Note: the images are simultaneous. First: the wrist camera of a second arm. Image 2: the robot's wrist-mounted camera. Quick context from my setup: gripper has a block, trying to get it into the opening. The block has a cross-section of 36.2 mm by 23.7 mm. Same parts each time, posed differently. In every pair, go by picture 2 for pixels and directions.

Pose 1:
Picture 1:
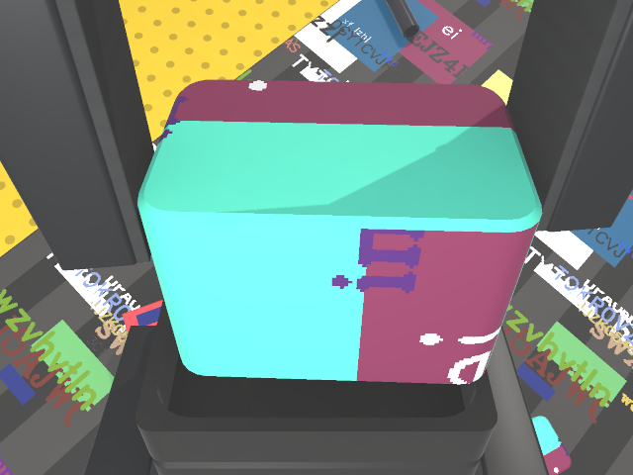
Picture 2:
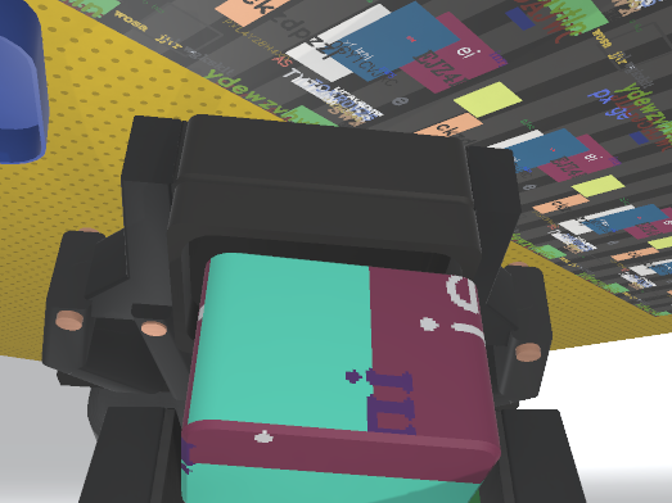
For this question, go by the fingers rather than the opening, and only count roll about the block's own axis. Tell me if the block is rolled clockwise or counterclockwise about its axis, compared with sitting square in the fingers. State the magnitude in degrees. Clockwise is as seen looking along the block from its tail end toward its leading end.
8 degrees clockwise
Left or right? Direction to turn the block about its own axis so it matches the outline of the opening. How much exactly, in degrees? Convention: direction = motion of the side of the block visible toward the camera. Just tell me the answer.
2 degrees left
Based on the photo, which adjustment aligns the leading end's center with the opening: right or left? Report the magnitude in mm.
2.4 mm left
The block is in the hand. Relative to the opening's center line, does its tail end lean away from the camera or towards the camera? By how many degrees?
0 degrees
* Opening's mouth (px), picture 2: x=317, y=304
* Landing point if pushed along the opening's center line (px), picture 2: x=333, y=299
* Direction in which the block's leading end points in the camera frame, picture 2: [0.01, -0.78, 0.63]

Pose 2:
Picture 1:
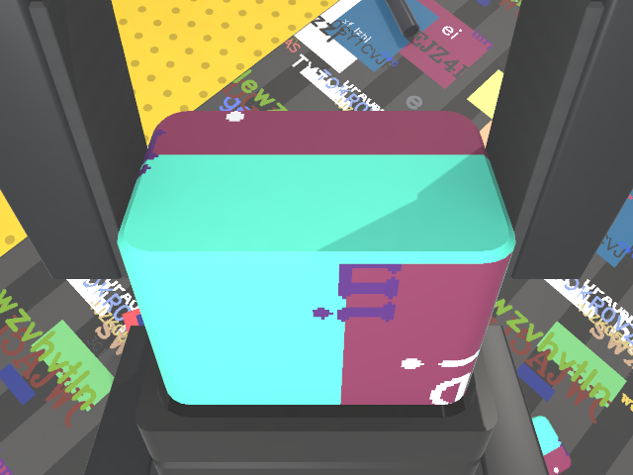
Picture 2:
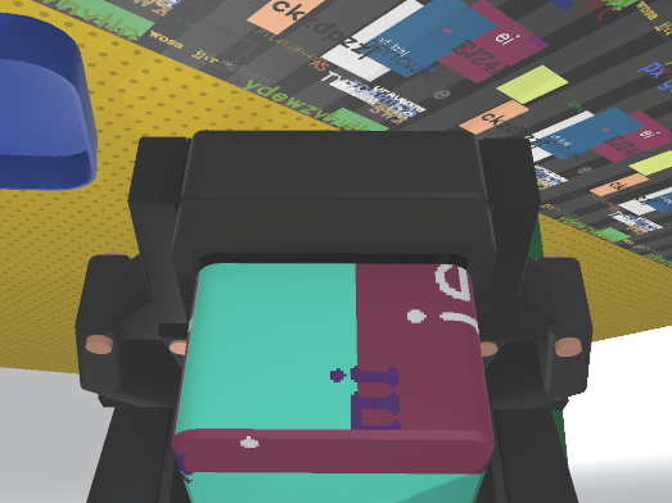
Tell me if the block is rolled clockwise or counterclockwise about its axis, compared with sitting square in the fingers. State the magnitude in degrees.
0 degrees
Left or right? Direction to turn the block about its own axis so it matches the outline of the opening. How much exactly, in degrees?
0 degrees
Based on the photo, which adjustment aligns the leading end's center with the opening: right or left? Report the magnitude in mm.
0.0 mm
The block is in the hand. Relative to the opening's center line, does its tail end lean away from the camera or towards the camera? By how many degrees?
0 degrees
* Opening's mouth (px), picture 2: x=333, y=314
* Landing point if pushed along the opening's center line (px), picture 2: x=333, y=314
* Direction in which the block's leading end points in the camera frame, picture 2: [0.01, -0.78, 0.63]

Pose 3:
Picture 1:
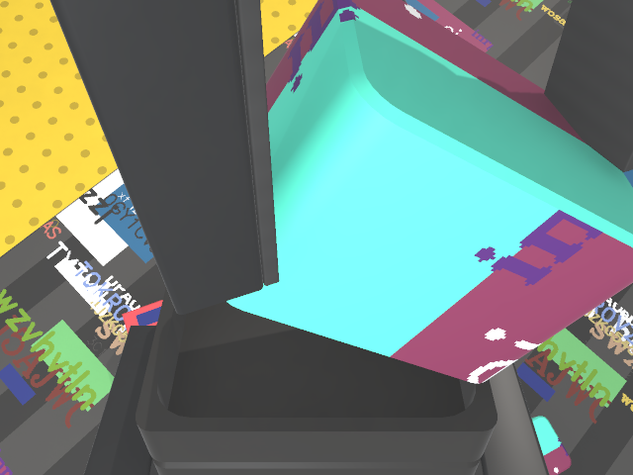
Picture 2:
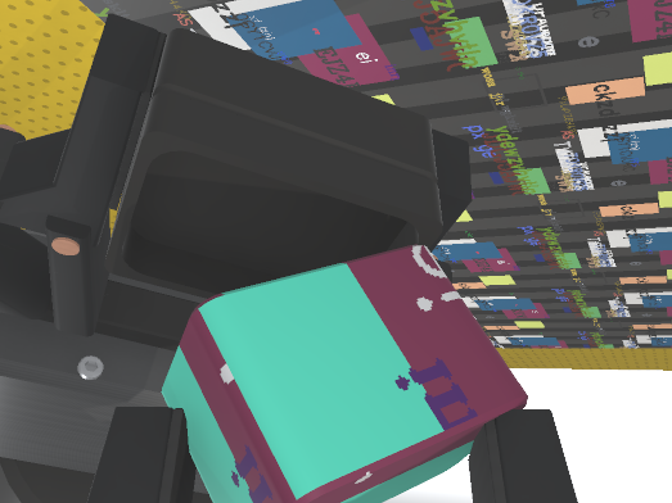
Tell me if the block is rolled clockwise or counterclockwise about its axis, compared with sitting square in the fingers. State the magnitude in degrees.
24 degrees clockwise
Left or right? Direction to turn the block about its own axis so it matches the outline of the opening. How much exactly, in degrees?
3 degrees right
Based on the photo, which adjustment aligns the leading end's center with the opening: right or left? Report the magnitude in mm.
4.3 mm left
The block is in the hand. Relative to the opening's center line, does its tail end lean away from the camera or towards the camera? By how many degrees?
11 degrees away
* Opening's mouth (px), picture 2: x=268, y=248
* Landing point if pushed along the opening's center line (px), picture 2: x=298, y=255
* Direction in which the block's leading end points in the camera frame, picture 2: [-0.48, -0.79, 0.38]

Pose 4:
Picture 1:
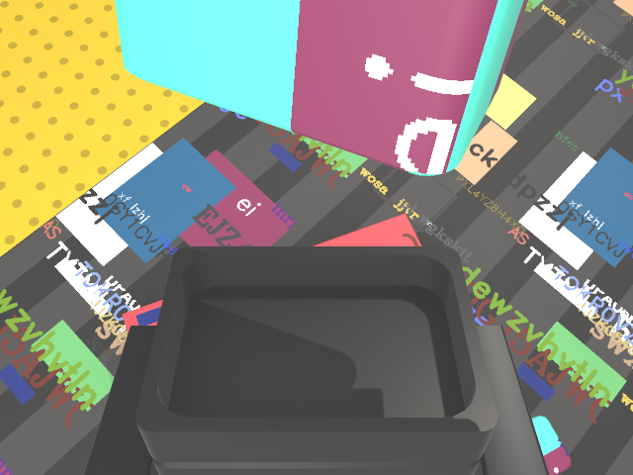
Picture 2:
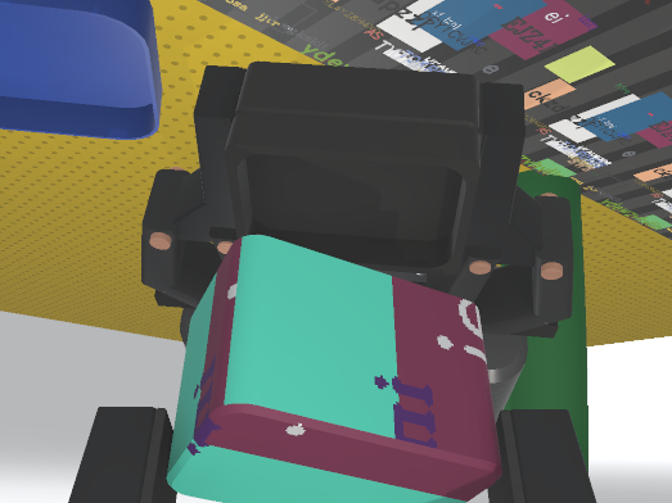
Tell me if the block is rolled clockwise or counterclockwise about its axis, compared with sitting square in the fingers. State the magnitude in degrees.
25 degrees clockwise
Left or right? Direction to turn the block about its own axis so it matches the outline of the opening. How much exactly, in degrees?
25 degrees left
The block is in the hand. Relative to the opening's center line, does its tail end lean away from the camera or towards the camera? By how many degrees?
2 degrees towards
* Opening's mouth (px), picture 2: x=349, y=215
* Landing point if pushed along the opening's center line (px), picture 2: x=351, y=169
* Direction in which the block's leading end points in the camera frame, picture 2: [0.01, -0.78, 0.63]

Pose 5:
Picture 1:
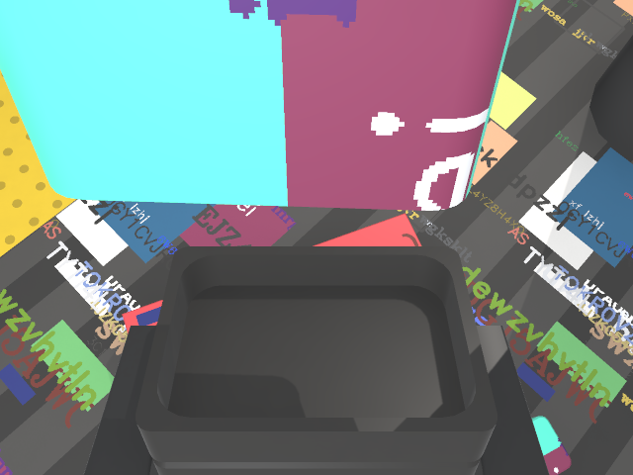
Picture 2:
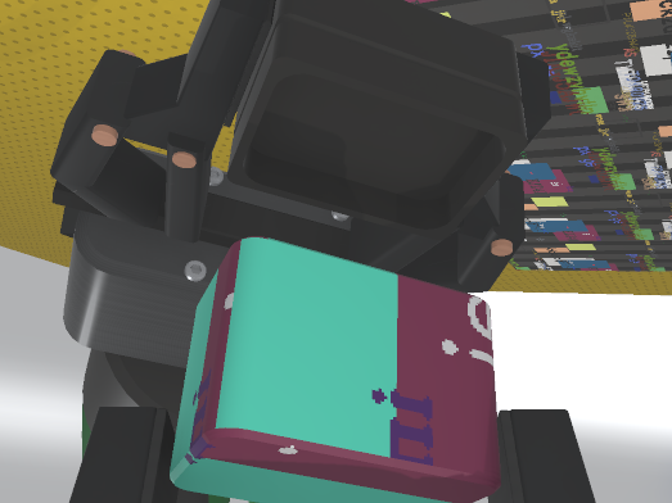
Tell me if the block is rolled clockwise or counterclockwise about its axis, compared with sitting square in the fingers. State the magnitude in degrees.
23 degrees clockwise
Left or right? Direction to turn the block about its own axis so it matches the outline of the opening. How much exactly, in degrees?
2 degrees left
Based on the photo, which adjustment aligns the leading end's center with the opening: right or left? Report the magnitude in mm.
3.8 mm right
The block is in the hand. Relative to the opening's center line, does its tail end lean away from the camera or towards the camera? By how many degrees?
2 degrees away
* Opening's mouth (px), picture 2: x=371, y=160
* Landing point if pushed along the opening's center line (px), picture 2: x=347, y=147
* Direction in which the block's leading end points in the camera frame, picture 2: [0.05, -0.86, 0.51]

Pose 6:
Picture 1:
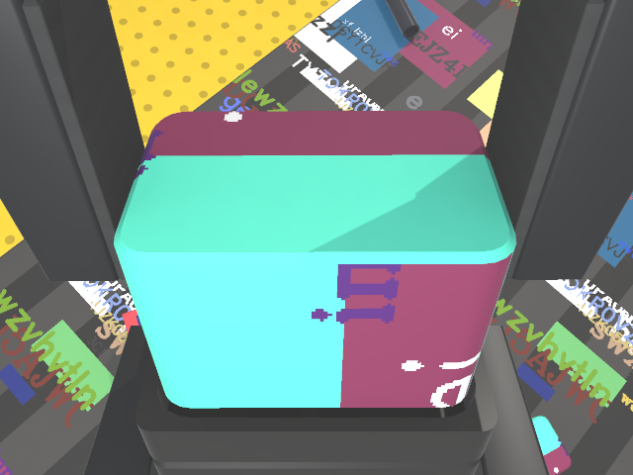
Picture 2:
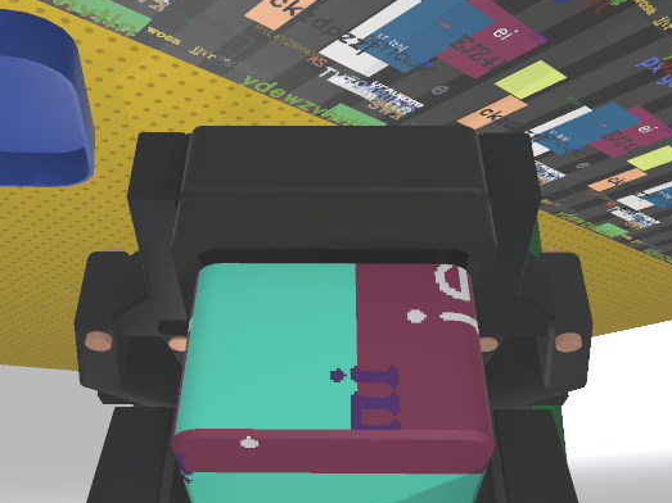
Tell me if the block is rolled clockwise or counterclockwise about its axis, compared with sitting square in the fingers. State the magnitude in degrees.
0 degrees
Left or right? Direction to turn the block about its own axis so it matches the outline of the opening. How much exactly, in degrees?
0 degrees
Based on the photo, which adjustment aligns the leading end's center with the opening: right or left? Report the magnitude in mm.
0.0 mm
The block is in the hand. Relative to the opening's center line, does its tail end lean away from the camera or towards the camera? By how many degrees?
0 degrees
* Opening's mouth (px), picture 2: x=333, y=310
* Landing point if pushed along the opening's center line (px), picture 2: x=333, y=312
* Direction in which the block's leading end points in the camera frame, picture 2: [0.01, -0.78, 0.63]
